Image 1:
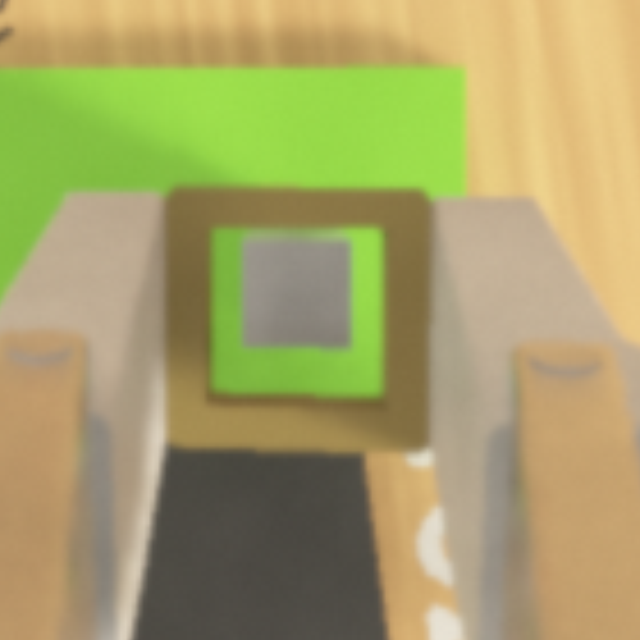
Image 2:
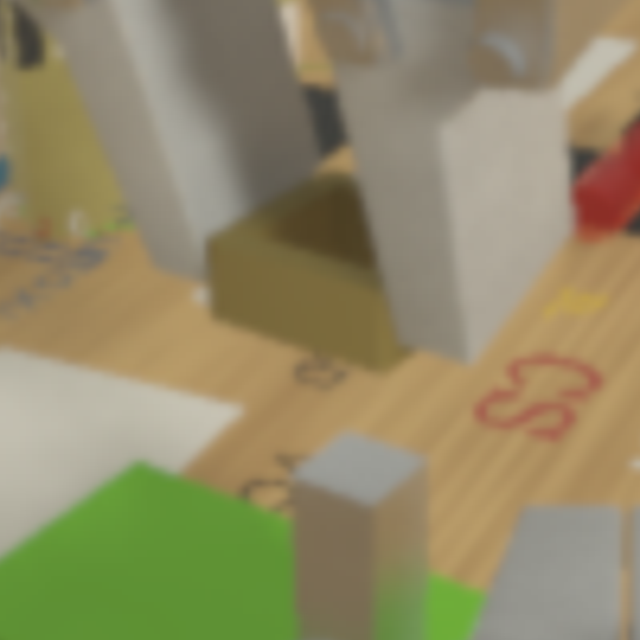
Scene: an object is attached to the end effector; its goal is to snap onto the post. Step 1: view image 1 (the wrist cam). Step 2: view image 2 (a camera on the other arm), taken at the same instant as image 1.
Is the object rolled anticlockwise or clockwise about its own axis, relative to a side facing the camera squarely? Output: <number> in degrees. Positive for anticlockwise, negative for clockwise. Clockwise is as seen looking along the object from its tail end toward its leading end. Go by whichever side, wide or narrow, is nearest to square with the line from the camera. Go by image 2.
-35

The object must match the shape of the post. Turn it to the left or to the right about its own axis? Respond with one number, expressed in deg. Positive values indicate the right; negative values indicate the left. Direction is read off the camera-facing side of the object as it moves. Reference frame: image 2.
0
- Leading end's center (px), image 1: [296, 309]
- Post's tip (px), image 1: [296, 294]
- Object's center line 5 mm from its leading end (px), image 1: [296, 313]
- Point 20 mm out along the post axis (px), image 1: [296, 307]
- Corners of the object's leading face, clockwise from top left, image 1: [173, 185], [422, 187], [422, 437], [172, 429]
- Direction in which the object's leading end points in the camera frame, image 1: [0.15, 0.03, 0.99]
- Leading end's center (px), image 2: [356, 304]
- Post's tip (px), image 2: [359, 466]
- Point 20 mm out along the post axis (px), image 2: [356, 317]
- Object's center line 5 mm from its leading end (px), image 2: [355, 264]
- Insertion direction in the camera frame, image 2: [0.01, 0.85, 0.53]
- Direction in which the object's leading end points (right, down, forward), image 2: [0.01, 0.84, 0.54]
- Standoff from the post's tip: 22 mm
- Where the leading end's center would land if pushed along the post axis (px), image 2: [358, 466]
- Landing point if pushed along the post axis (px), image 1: [296, 294]
